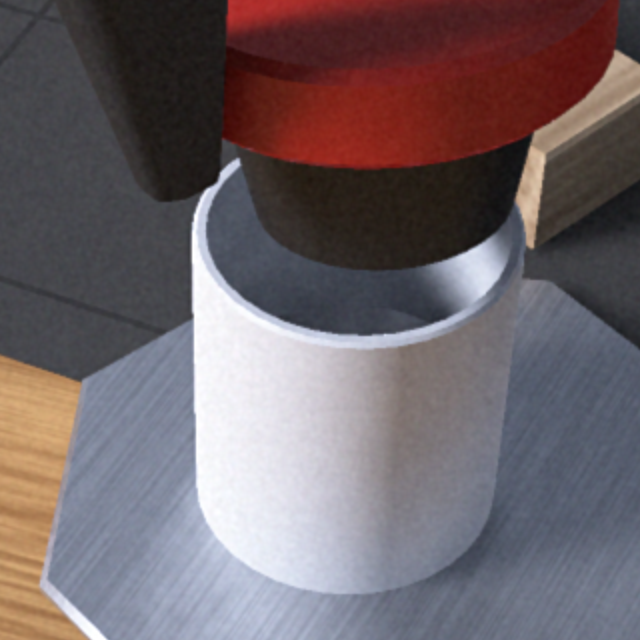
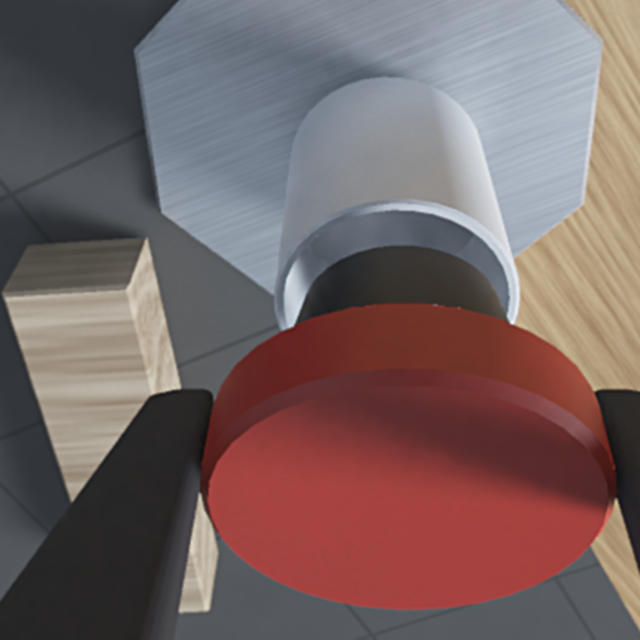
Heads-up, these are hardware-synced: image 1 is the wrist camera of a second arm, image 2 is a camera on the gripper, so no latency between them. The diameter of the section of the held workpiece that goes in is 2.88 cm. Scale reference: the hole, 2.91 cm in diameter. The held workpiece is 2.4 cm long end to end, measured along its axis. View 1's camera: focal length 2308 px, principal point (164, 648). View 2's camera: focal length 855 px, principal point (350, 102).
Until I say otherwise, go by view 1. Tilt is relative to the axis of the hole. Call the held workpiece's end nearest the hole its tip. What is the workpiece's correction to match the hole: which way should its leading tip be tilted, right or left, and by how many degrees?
Left, 4 degrees
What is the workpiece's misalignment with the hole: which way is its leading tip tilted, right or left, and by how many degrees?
Right, 4 degrees
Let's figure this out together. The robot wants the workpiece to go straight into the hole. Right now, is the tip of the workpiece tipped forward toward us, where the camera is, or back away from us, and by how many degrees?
Forward toward us, 7 degrees.
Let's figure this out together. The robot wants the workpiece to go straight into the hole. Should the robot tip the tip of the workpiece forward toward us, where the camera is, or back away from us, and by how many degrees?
Back away from us, 7 degrees.
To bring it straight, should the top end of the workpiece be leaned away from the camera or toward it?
Lean it 7 degrees toward the camera.
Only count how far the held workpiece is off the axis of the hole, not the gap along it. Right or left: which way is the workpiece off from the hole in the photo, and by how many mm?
Right, 2 mm
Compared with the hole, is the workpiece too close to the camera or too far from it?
Too close
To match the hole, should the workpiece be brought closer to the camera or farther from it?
Farther
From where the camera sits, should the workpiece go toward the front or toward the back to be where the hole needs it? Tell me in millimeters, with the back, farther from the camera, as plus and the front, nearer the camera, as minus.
+3 mm
